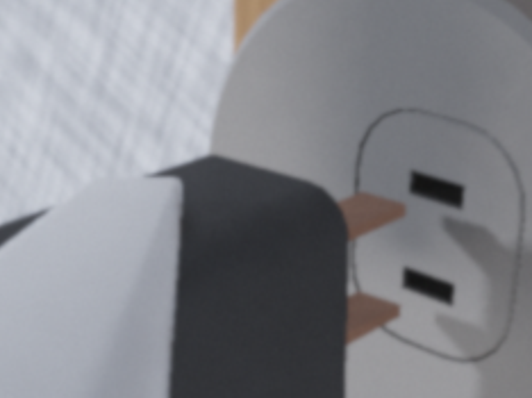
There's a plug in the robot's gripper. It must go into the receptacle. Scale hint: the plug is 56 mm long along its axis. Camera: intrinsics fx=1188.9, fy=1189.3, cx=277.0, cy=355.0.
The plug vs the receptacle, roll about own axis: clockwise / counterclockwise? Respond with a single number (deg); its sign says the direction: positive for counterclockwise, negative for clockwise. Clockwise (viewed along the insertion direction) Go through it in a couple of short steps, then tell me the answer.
Across its tip, its midline runs from (380, 308) to (385, 196)
Matched to the receptacle, that would run from (379, 307) to (387, 197)
So it's rolled about 2° counterclockwise
Final answer: 2
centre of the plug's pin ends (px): (383, 253)
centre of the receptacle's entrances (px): (432, 238)
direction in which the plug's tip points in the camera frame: [0.66, -0.35, 0.67]
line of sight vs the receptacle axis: 40°
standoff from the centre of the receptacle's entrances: 7.9 mm
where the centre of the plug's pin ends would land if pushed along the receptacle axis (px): (422, 235)
